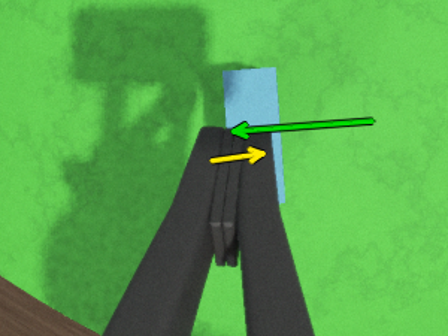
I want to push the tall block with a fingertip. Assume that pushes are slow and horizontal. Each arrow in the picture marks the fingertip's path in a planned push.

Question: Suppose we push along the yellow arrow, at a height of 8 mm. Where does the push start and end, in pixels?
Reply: From (212, 160) to (262, 153)

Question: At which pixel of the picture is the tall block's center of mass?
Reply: (259, 126)

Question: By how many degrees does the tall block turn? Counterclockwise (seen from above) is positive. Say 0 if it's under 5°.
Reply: 28
